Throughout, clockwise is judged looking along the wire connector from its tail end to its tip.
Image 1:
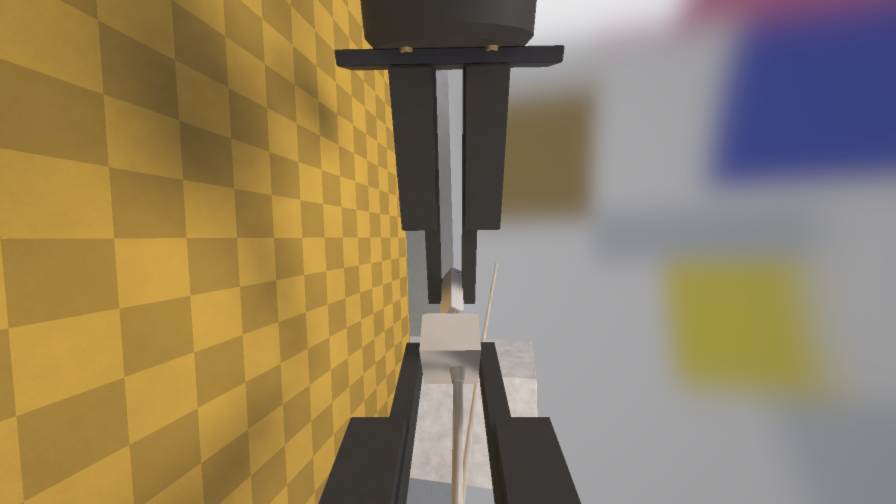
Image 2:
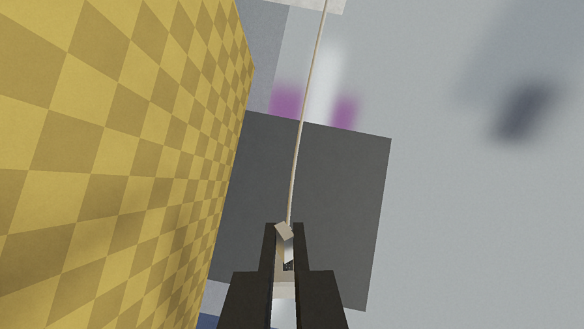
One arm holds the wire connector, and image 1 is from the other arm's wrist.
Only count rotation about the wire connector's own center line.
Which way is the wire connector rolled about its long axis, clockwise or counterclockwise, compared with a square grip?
Counterclockwise

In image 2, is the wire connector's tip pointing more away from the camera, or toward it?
Away
